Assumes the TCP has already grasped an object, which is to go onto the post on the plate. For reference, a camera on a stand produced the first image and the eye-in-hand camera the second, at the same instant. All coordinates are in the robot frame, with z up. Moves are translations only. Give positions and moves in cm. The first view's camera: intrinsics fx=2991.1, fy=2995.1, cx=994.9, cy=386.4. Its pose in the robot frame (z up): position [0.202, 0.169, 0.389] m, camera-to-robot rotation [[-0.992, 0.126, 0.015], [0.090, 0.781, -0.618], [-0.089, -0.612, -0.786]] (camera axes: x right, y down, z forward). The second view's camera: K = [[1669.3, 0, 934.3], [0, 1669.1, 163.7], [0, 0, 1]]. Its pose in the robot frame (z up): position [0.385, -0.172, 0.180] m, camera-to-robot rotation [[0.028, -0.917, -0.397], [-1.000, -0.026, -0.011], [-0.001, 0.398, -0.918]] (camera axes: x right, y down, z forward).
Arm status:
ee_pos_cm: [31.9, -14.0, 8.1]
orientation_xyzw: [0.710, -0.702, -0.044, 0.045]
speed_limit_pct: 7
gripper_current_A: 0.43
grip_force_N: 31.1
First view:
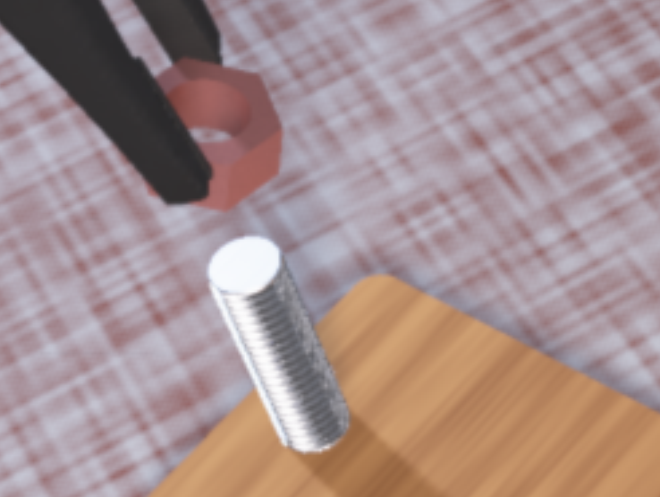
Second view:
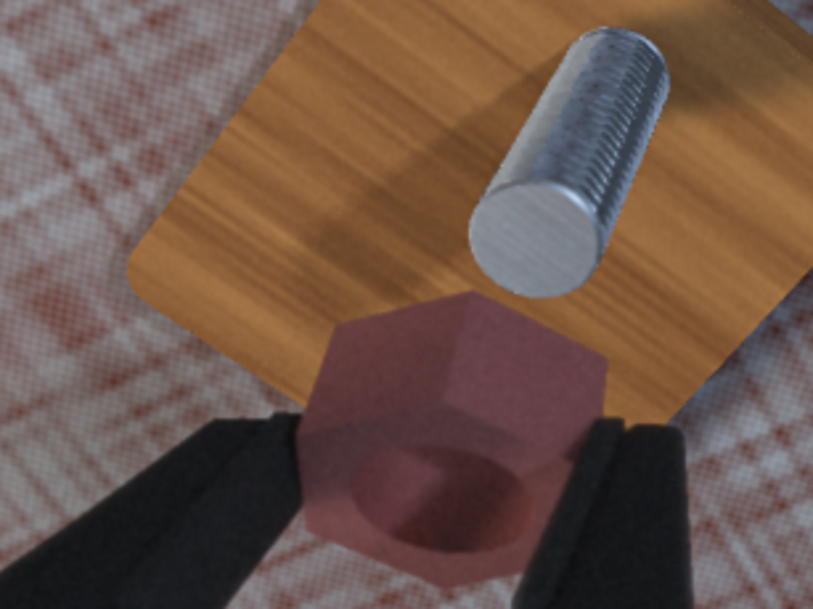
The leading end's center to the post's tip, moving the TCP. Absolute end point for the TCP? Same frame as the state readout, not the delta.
[32.0, -13.9, 5.8]

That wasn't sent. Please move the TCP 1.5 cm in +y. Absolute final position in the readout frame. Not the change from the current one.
[31.9, -12.5, 8.1]
